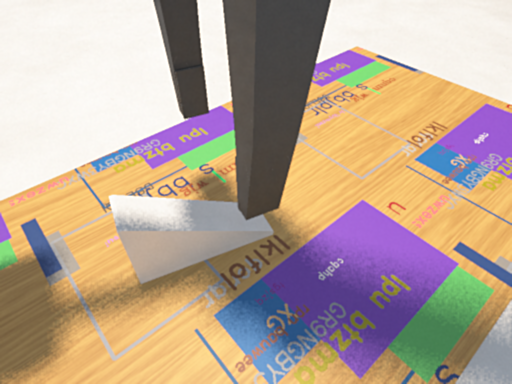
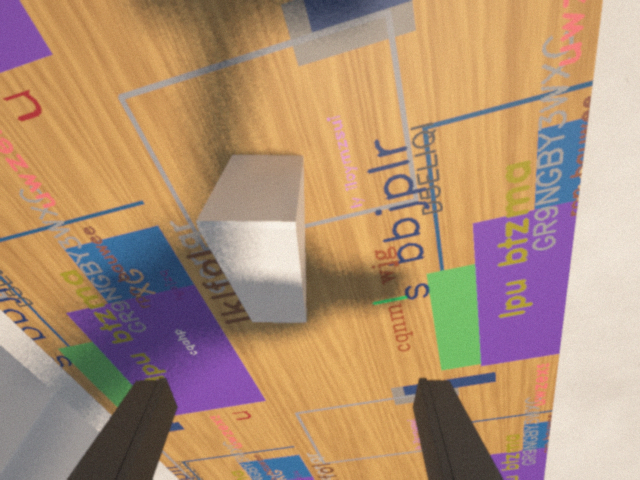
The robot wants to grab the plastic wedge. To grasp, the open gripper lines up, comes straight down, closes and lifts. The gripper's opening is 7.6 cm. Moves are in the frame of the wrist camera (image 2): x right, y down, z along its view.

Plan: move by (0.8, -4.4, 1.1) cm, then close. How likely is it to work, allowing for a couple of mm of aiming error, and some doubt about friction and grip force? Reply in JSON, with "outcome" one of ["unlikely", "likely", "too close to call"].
{"outcome": "likely"}
